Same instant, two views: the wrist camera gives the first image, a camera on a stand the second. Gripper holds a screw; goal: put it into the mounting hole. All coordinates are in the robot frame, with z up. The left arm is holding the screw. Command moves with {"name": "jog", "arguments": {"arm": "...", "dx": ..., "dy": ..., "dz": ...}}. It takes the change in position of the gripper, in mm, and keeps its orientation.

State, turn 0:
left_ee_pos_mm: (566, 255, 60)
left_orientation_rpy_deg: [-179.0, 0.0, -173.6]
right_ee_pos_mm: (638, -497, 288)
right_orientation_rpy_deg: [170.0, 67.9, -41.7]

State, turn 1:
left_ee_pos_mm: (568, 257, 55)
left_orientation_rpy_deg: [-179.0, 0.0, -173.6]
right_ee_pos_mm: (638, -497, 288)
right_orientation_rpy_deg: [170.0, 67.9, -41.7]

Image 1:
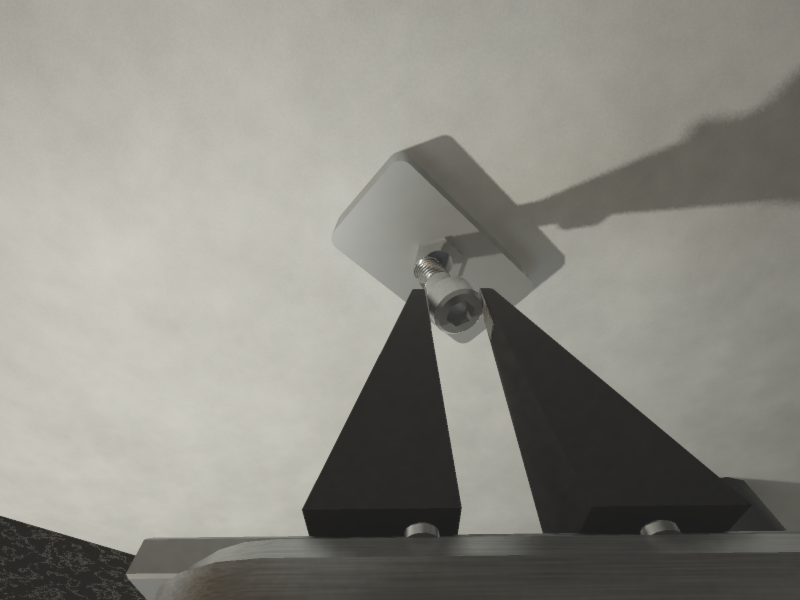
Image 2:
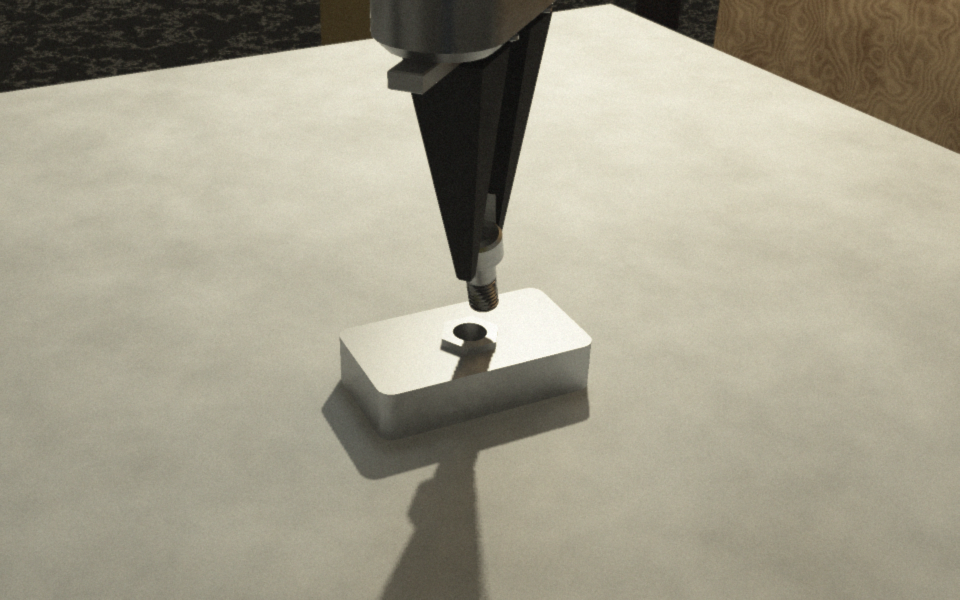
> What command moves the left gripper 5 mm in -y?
{"name": "jog", "arguments": {"arm": "left", "dx": 0, "dy": -5, "dz": 0}}

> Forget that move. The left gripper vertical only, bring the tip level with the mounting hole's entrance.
{"name": "jog", "arguments": {"arm": "left", "dx": 0, "dy": 0, "dz": -11}}

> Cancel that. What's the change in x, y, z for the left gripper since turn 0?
(2, 2, -5)
